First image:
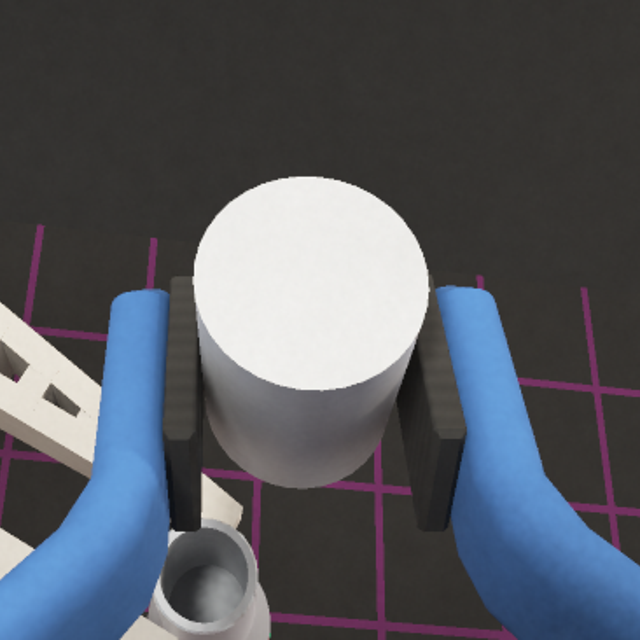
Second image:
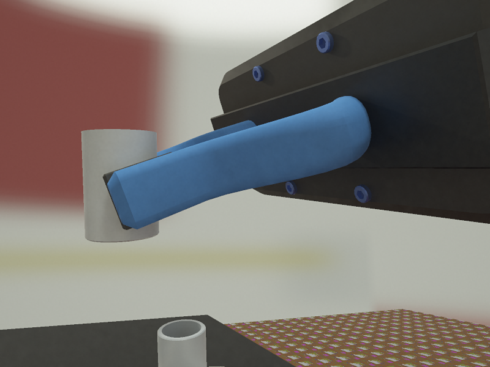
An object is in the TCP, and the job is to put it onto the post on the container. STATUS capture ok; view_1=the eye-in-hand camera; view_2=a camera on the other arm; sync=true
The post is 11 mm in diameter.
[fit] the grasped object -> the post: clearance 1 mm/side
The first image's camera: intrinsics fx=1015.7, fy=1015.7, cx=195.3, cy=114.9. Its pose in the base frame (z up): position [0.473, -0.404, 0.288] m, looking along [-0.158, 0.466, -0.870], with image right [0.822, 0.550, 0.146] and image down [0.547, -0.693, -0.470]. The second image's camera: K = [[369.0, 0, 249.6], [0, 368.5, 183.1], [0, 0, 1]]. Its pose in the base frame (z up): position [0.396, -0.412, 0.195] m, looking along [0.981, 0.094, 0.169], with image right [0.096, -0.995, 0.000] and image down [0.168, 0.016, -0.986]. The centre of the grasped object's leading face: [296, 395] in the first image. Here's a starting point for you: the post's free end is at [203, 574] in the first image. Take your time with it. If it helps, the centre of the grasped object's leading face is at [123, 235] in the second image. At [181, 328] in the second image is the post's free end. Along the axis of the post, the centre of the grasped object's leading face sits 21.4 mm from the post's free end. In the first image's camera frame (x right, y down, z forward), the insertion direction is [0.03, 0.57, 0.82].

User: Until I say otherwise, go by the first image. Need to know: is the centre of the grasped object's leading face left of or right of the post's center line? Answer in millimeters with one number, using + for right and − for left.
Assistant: 8.8

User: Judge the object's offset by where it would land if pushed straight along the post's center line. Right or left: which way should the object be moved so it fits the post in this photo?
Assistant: left

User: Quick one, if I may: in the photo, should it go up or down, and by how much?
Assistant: Down, 10.8 mm

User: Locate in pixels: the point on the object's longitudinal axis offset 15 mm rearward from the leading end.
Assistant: [304, 328]

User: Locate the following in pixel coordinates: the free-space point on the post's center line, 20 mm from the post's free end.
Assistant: [198, 526]

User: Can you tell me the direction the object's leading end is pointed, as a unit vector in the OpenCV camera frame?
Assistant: [0.04, 0.57, 0.82]

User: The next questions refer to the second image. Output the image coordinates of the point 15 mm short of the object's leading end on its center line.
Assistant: [121, 171]

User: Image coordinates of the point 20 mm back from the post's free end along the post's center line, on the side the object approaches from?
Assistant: [179, 242]

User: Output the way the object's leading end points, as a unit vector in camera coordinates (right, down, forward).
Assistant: [0.01, 1.00, 0.05]

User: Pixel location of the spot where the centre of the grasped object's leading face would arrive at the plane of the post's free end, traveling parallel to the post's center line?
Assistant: [126, 324]

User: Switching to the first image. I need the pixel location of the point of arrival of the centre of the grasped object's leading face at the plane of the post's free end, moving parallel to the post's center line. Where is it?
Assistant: [285, 464]

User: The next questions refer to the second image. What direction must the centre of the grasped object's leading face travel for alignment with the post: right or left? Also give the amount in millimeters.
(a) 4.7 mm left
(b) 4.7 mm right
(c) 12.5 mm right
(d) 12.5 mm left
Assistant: c

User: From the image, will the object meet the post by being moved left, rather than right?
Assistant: No

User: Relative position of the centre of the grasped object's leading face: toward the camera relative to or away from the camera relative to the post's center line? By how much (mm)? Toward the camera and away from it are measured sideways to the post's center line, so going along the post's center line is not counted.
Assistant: away, 6.2 mm
